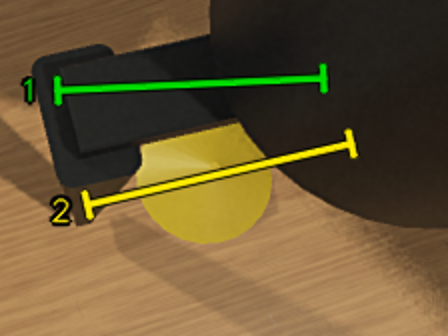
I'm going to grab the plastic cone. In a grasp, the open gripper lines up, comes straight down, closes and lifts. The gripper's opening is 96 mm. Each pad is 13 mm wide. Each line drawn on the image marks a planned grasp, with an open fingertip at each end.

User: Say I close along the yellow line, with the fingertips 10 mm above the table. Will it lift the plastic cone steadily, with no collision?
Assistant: No.
